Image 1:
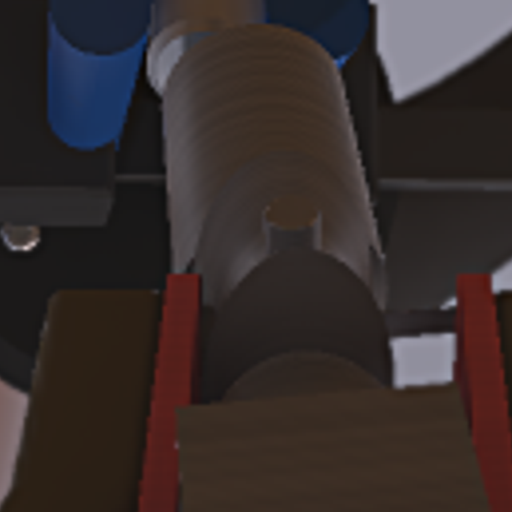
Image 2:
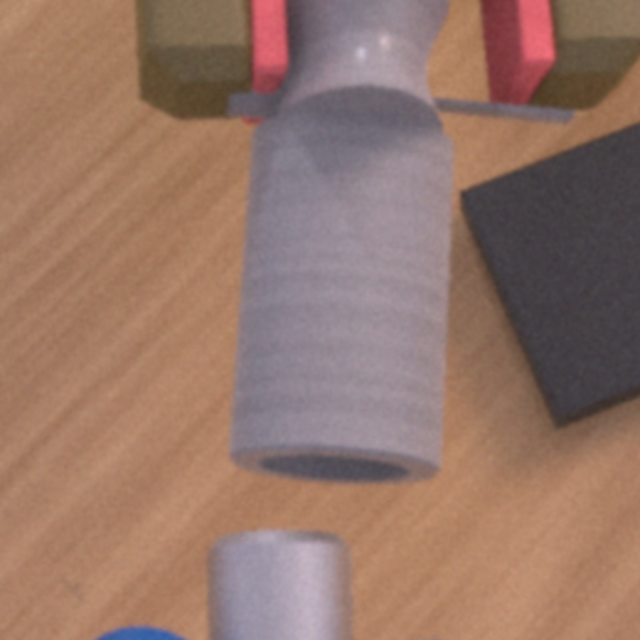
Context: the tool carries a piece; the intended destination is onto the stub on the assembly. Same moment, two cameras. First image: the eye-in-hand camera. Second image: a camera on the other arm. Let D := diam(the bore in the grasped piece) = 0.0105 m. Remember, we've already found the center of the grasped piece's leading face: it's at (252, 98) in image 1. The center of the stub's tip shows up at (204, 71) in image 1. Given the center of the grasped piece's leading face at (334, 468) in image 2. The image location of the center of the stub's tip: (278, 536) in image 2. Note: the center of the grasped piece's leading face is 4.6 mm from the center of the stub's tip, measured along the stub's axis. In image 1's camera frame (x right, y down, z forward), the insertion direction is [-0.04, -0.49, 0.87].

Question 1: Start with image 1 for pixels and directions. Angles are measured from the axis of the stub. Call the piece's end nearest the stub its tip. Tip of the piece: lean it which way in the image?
Right
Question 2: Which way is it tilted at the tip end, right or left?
left
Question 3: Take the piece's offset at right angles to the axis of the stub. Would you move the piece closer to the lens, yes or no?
No
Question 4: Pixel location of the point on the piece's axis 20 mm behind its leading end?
(277, 263)
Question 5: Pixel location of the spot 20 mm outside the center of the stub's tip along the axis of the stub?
(197, 232)
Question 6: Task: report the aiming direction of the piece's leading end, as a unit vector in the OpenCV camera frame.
[-0.13, -0.47, 0.87]
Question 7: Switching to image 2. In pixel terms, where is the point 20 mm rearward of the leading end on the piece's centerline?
(349, 189)
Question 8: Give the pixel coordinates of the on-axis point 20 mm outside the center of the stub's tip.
(272, 248)
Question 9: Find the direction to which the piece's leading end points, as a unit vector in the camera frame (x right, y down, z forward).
[-0.06, 0.95, -0.32]
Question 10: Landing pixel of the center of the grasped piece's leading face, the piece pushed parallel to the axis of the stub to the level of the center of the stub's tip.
(336, 536)
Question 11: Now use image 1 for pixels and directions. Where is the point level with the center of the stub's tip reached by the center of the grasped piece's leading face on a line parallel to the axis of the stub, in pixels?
(252, 64)
